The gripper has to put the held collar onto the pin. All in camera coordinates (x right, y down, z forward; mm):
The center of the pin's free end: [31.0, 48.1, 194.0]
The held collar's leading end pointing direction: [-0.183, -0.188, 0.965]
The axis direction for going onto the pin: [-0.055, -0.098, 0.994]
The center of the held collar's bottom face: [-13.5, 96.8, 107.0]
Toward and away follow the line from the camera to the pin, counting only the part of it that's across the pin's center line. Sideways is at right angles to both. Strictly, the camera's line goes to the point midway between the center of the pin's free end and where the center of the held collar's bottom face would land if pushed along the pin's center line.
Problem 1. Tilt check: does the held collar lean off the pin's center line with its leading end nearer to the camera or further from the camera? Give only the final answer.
nearer
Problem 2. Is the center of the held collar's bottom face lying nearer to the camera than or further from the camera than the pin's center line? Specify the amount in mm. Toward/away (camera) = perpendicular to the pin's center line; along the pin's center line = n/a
further, 29.9 mm
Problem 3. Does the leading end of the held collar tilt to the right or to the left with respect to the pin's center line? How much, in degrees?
left, 6 degrees
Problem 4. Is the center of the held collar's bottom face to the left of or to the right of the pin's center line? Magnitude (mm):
left, 56.1 mm
